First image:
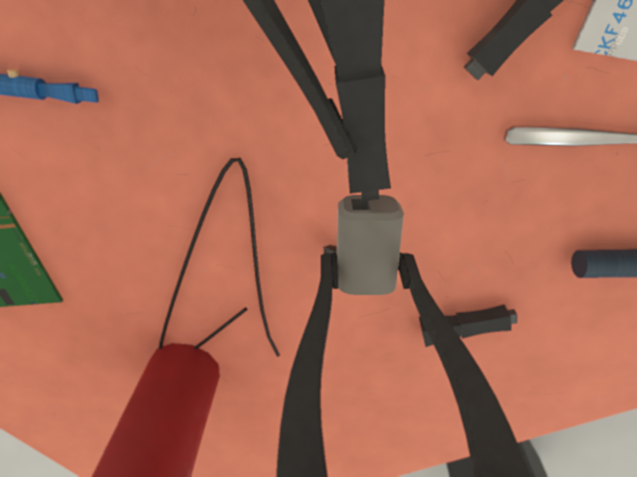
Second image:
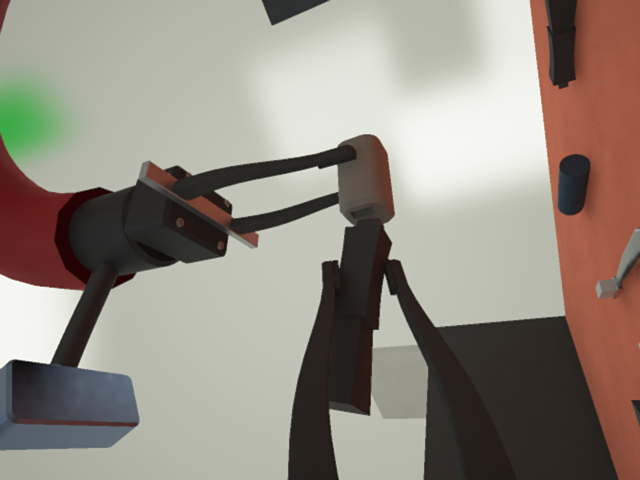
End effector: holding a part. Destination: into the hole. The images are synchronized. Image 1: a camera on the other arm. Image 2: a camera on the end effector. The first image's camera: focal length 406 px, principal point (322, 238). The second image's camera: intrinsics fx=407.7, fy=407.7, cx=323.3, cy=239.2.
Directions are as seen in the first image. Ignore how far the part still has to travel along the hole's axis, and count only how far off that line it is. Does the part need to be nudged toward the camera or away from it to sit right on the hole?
Toward it
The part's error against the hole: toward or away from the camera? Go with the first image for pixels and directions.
Away
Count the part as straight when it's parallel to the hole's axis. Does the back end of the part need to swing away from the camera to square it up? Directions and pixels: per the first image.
Yes
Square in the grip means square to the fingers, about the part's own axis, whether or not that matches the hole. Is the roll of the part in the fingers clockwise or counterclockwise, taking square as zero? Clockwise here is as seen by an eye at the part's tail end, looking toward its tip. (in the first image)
counterclockwise
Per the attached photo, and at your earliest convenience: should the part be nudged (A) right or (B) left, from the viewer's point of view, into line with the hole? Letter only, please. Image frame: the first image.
B
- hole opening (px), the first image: (360, 204)
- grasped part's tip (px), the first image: (369, 193)
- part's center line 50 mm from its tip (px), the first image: (358, 65)
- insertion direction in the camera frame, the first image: [0.00, 0.87, 0.49]
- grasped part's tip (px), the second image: (371, 222)
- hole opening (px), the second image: (363, 213)
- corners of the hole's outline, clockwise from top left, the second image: (348, 212), (371, 206), (377, 213), (355, 219)
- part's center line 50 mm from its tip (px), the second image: (351, 325)
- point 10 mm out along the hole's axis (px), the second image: (364, 232)
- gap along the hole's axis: 0.40 cm
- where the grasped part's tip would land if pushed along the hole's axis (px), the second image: (370, 215)
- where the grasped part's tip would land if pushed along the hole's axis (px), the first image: (369, 202)
